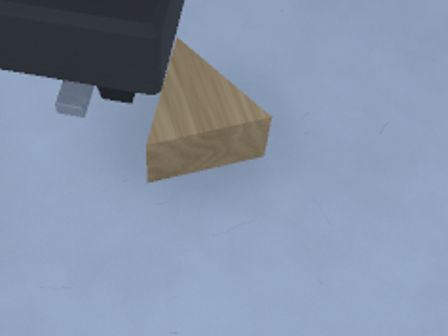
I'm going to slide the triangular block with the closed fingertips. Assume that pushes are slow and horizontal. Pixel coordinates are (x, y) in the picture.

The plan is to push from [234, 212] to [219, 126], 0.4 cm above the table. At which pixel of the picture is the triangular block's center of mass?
[196, 118]

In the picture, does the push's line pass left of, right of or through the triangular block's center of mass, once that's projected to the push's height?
Right of it

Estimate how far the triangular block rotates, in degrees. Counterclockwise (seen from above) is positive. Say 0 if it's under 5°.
48
